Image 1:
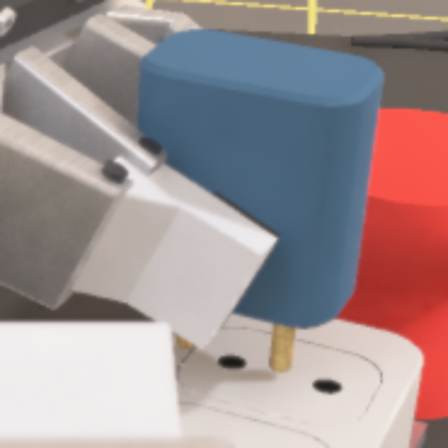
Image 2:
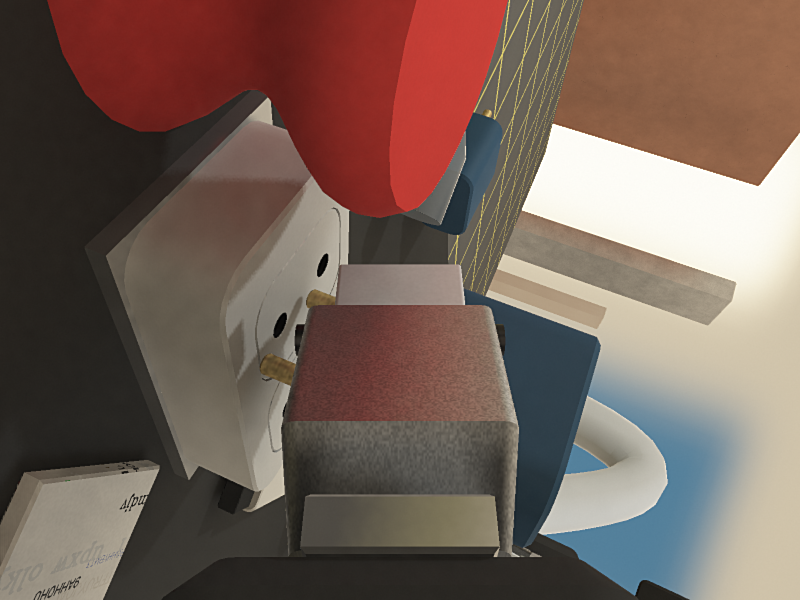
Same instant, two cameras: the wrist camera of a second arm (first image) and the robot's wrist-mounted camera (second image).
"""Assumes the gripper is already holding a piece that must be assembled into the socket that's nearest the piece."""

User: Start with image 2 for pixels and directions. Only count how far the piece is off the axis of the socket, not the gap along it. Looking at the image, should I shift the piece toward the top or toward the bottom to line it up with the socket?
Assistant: Shift it toward the top of the image.
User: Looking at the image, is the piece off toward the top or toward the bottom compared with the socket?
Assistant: It's off toward the bottom of the image.
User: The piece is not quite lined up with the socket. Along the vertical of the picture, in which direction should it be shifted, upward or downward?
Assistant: Upward
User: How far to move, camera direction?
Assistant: 5 mm away from the camera.
